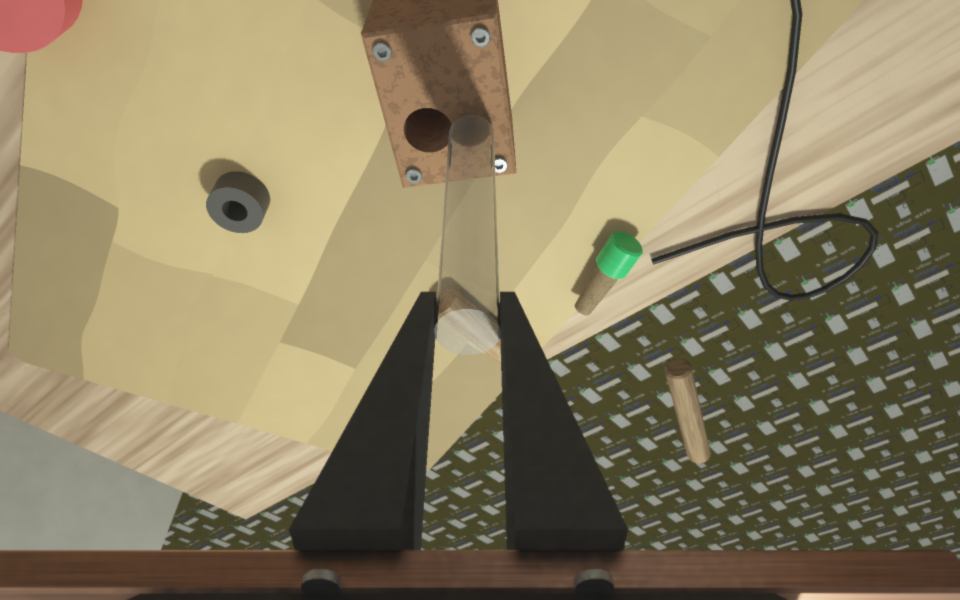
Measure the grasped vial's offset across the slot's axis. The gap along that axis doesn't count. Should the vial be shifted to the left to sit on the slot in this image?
Yes

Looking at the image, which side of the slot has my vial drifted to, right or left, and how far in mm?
Right, 14 mm
